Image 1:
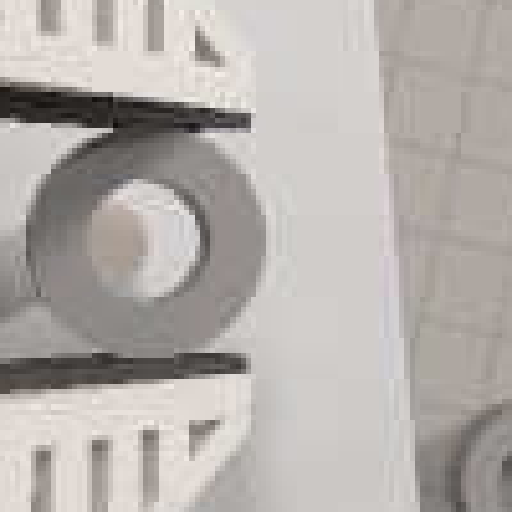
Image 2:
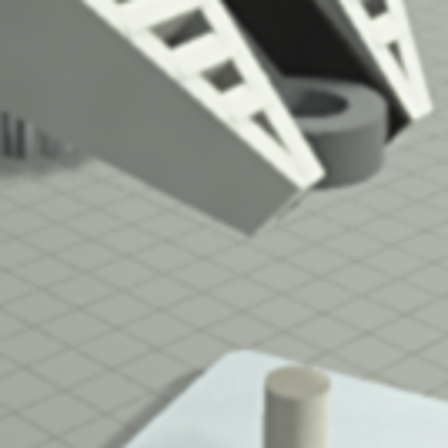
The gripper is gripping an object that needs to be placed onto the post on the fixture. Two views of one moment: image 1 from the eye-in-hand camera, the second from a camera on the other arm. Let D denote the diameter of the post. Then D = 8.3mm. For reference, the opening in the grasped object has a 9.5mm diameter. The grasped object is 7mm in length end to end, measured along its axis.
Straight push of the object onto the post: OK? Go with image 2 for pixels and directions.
No. Shift the object 0.7 mm nearer to the camera. Then slide it straight on.
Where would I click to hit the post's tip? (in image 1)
x=105, y=244
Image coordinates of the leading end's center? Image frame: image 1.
x=139, y=240
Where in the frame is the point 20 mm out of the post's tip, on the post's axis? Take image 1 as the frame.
x=131, y=246
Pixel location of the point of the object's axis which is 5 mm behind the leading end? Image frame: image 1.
x=146, y=241
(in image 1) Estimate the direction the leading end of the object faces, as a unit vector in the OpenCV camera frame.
[-0.30, 0.00, 0.95]
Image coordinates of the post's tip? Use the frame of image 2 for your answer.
x=298, y=381
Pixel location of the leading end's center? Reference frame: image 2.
x=306, y=160
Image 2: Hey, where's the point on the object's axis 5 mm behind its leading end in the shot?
x=307, y=120
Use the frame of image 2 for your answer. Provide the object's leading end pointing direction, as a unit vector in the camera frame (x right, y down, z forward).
[-0.01, 0.91, 0.42]
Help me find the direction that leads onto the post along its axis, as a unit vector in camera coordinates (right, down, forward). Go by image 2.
[-0.03, 0.90, 0.42]
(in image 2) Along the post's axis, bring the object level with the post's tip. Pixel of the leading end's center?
x=296, y=378
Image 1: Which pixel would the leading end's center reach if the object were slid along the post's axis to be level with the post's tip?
x=100, y=238
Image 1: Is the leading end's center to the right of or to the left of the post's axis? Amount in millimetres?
Left, 0.5 mm
